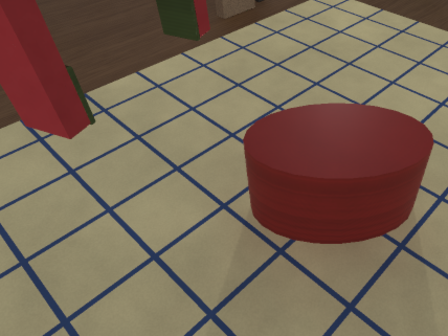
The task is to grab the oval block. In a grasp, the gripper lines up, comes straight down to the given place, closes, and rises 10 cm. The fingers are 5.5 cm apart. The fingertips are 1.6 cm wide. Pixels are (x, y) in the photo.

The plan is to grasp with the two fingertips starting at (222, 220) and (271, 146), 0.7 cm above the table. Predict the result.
A finger catches its edge, and pushes it aside.
